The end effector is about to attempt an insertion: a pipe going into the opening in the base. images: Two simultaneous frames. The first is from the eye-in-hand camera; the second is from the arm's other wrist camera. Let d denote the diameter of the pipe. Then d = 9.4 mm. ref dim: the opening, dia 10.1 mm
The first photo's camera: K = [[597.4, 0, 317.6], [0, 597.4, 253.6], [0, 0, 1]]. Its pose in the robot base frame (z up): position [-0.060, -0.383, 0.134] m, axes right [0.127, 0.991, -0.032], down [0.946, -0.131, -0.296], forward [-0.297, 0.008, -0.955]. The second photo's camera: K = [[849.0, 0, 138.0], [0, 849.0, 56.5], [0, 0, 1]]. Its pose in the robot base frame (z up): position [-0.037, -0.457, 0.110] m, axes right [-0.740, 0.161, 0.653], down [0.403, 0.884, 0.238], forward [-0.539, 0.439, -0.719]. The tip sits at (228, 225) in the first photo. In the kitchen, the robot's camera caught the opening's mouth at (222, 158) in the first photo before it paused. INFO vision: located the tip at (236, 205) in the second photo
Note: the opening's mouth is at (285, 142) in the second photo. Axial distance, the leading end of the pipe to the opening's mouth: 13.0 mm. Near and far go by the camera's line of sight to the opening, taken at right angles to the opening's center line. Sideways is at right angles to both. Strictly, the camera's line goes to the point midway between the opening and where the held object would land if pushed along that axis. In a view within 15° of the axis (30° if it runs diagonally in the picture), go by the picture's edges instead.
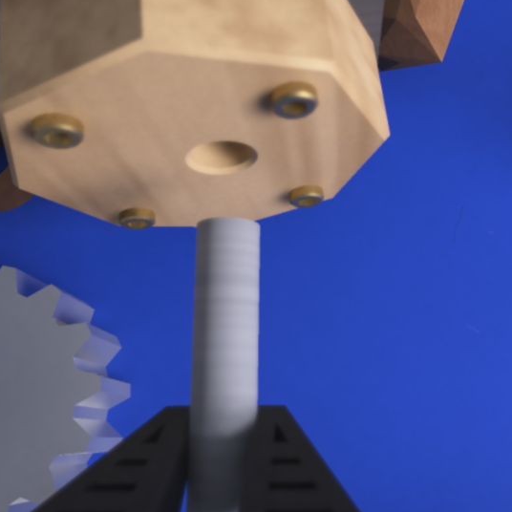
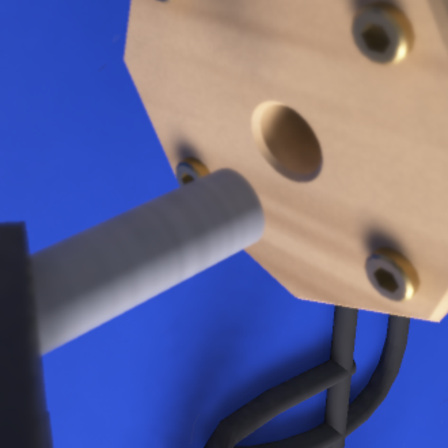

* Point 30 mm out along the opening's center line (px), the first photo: (238, 341)
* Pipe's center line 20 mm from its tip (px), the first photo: (225, 360)
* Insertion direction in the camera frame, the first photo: [-0.13, -0.95, 0.30]
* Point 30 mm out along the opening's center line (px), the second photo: (108, 267)
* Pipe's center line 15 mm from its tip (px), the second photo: (133, 256)
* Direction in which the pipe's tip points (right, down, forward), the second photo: [0.80, -0.27, 0.53]
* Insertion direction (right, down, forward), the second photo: [0.74, -0.40, 0.54]
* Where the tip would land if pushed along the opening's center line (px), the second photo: (306, 154)
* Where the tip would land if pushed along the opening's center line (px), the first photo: (221, 148)

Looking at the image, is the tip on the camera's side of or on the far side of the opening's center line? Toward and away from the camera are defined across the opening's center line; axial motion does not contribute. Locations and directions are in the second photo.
Camera's side

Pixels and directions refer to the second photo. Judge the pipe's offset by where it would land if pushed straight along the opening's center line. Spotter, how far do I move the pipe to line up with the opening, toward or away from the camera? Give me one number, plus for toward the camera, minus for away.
-2 mm

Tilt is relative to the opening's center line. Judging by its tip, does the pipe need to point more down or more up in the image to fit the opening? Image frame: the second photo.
up

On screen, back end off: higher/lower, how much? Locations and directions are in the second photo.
Higher, 8°
